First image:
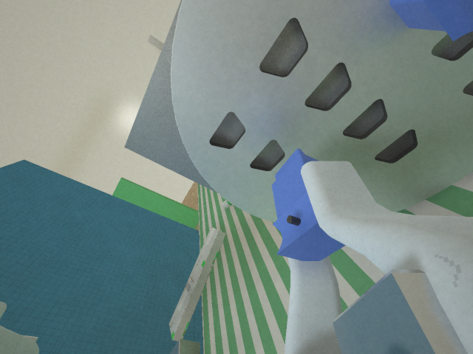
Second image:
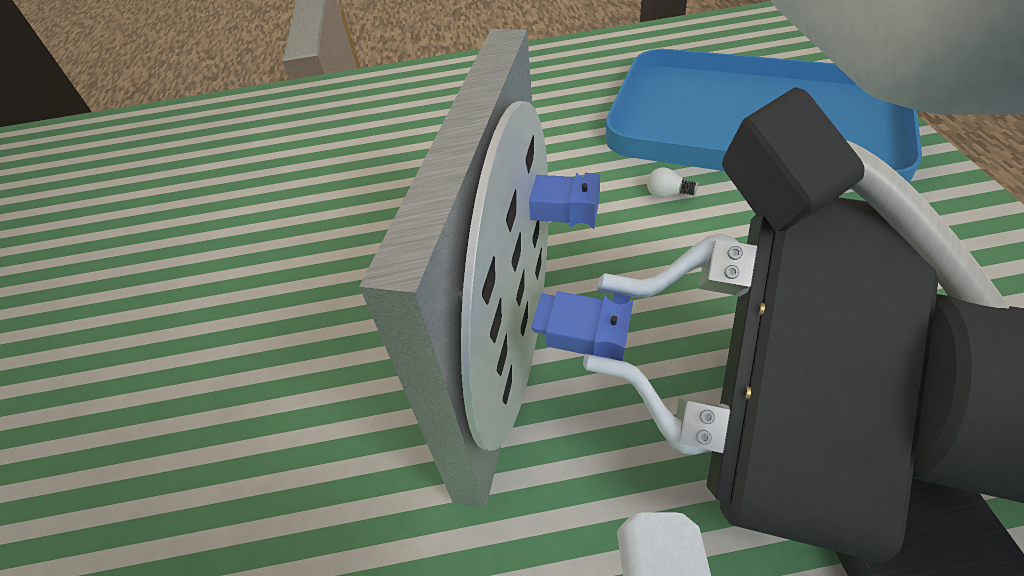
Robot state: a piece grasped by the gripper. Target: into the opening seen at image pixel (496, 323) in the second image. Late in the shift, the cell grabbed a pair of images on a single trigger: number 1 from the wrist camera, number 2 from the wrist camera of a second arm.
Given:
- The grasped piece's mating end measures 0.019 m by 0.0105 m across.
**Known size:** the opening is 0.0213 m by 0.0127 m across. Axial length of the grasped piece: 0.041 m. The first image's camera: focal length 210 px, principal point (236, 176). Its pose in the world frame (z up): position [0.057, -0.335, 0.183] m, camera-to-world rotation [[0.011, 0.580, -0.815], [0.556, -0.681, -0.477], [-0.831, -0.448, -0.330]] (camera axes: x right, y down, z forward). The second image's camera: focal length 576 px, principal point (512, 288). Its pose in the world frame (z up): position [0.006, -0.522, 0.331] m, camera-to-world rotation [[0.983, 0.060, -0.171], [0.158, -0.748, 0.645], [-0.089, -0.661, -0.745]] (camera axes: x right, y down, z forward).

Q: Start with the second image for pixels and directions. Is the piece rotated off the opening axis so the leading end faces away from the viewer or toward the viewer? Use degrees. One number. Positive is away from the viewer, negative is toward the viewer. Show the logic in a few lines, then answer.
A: If it were straight, the piece would be seen about 81° from end-on
It's seen about 82° from end-on
Its back end leans 82 - 81 = 1° away from the viewer, so its leading end points toward the viewer
Answer: -1
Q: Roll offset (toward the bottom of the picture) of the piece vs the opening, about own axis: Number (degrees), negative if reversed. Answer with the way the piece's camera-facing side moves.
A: 7
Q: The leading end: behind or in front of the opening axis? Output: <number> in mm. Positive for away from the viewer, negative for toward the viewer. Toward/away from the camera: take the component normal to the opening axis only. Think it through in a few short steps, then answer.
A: The second image: leading end at (536, 315), opening at (496, 323)
The first image: leading end at (294, 165), opening at (269, 158)
Let g be the gap along the axis, d the offset away from the second image's camera, and s the offset downward in the second image
s ≈ -5.3 mm
In the second image it looks 17.3 mm out along the axis: 0.97 g + 0.22 d = 17.3
In the first image it looks 10.9 mm across the axis (right is positive): 0.98 d - 0.19 s = 10.9
Solving: g = 15.5 mm, d = 10.1 mm
Answer: 10.1
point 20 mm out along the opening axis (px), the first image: (273, 181)
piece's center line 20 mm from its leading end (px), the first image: (304, 197)
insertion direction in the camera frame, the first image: [0.02, -0.62, 0.79]
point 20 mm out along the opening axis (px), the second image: (542, 328)
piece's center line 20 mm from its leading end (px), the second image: (580, 324)
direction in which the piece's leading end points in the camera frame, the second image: [-0.96, -0.18, 0.19]
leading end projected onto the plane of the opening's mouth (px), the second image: (503, 312)
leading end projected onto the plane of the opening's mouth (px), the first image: (288, 149)
